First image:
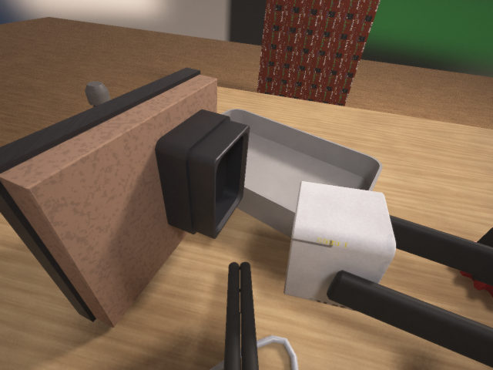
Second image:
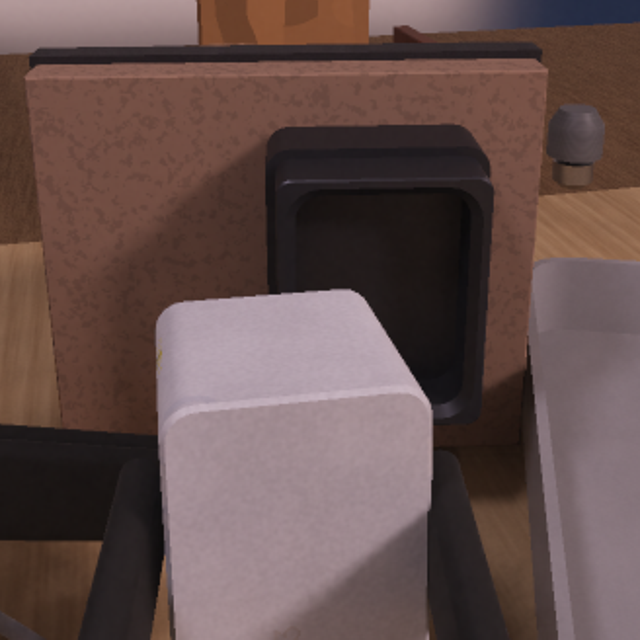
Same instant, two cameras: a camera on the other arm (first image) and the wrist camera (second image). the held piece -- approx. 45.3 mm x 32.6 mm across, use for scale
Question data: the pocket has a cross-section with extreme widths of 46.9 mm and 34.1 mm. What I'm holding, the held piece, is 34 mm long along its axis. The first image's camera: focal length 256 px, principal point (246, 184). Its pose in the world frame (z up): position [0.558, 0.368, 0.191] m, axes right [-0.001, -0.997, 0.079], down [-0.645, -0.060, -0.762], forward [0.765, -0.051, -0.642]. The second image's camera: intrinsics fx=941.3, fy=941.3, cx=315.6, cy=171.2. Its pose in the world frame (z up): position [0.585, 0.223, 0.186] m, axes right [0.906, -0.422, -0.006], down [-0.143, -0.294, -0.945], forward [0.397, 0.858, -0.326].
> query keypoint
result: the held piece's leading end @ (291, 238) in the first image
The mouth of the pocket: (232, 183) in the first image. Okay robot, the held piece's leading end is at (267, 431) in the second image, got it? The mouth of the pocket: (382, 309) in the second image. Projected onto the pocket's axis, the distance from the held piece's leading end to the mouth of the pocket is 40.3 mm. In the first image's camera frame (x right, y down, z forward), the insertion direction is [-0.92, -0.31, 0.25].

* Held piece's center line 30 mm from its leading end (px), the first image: (362, 251)
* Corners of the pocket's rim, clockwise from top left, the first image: (247, 132), (241, 196), (217, 232), (218, 165)
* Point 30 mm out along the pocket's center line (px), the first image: (283, 201)
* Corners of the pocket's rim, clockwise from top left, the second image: (294, 199), (474, 196), (463, 409), (297, 414)
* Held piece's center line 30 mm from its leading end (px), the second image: (297, 548)
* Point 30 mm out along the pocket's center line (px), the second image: (401, 392)
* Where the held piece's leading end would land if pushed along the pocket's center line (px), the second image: (269, 310)
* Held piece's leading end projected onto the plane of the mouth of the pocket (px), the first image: (212, 208)
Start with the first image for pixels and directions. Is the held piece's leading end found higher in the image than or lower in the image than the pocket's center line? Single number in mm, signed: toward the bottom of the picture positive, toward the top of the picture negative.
16
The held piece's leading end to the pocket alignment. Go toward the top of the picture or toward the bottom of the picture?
Up
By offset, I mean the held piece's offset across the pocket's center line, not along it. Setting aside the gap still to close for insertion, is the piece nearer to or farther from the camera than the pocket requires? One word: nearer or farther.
nearer
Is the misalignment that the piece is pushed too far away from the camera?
No
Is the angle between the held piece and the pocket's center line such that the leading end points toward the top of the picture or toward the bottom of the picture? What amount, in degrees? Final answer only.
Down, 10 degrees
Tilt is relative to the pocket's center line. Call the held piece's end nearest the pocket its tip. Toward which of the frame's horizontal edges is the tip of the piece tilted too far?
Toward the bottom edge
